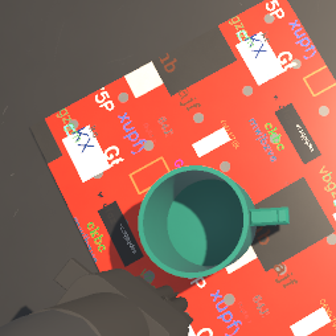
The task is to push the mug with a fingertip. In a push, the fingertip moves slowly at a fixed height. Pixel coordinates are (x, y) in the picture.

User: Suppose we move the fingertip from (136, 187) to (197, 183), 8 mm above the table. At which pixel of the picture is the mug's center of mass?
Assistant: (211, 221)

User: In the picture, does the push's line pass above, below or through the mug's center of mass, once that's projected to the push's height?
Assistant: Above it

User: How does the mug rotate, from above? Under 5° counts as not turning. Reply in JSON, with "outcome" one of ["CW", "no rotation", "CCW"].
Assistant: {"outcome": "CW"}
